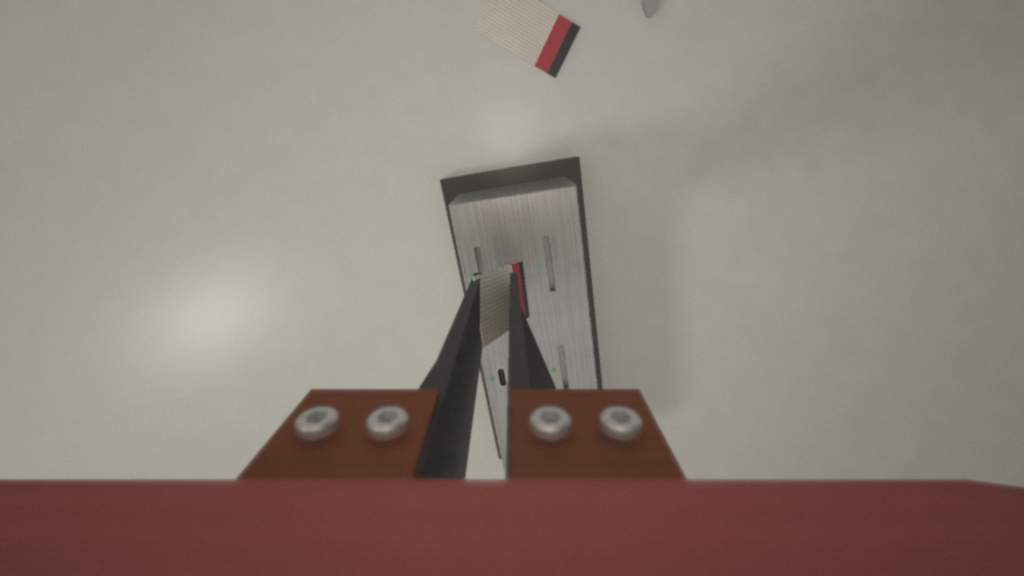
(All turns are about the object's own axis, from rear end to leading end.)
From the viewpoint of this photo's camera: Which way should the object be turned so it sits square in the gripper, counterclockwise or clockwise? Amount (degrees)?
clockwise, 8.2°
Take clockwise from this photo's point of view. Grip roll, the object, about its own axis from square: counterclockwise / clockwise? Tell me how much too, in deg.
counterclockwise, 8.2°
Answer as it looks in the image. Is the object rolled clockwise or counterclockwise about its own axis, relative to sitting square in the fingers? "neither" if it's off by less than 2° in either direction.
counterclockwise
